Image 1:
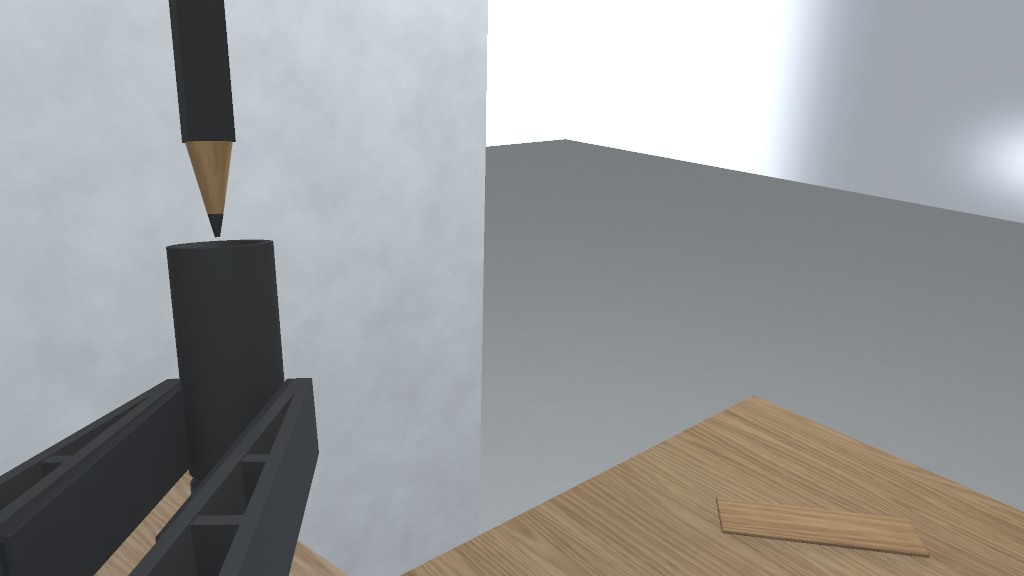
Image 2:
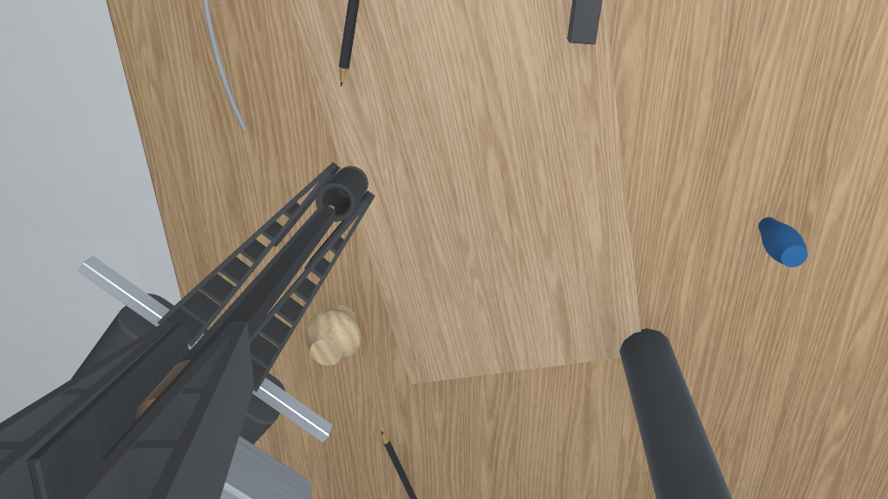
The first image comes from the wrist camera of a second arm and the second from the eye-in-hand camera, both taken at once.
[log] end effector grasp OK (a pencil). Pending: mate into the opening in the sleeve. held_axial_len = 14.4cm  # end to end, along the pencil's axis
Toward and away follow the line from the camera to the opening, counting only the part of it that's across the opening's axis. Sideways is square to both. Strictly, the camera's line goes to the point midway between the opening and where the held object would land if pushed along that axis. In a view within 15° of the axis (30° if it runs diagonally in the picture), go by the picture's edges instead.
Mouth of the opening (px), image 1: x=221, y=243
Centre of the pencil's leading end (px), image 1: x=217, y=237
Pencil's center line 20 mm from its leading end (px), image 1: x=204, y=92
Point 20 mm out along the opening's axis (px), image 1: x=208, y=102
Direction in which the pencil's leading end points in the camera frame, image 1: [0.03, 0.99, 0.15]
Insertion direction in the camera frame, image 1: [0.03, 0.99, 0.15]
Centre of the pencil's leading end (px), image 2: x=332, y=206
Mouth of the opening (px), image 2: x=335, y=202
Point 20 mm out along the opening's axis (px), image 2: x=324, y=215
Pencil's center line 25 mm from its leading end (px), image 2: x=319, y=223
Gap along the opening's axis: 0.001 m
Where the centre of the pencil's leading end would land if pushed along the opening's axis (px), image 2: x=333, y=205
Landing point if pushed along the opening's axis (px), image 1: x=218, y=244
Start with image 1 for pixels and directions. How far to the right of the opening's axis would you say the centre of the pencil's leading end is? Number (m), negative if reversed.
0.000
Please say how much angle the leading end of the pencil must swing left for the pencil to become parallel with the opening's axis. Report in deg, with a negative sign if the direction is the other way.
0
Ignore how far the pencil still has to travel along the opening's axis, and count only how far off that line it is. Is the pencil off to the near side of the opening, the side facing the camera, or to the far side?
near
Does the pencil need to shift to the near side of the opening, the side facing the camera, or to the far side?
far
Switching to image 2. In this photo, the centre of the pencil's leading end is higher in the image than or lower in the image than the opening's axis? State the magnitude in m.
Lower, 0.001 m
